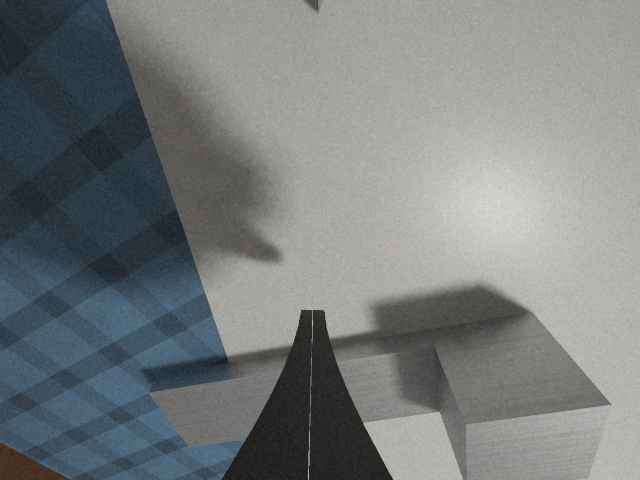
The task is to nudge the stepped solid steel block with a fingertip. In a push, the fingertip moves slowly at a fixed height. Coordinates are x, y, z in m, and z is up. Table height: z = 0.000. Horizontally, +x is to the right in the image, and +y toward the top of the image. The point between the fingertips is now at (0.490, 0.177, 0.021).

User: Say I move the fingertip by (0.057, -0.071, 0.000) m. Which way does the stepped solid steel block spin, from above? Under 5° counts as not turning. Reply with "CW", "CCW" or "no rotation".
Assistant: no rotation

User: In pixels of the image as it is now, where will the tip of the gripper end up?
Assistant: (449, 444)

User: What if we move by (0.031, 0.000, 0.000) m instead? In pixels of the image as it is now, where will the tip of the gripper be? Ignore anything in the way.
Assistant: (410, 314)
